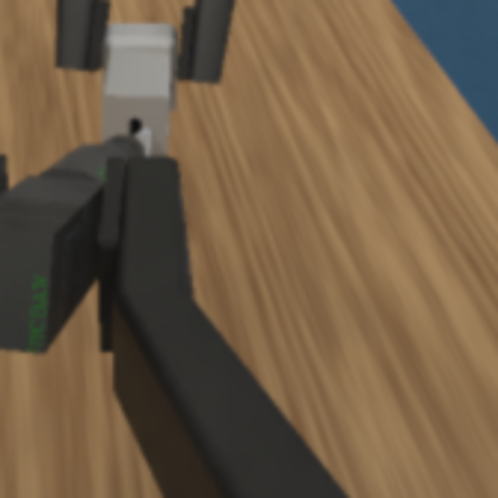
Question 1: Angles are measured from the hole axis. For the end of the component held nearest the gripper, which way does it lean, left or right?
left
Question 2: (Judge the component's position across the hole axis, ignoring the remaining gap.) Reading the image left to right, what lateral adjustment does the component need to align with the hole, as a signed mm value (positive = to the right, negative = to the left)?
-2.4 mm
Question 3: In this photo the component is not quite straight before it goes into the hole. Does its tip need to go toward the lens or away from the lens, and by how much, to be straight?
Toward the lens, 29°
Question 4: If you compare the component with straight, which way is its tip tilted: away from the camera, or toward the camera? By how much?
Away from the camera, 29 degrees
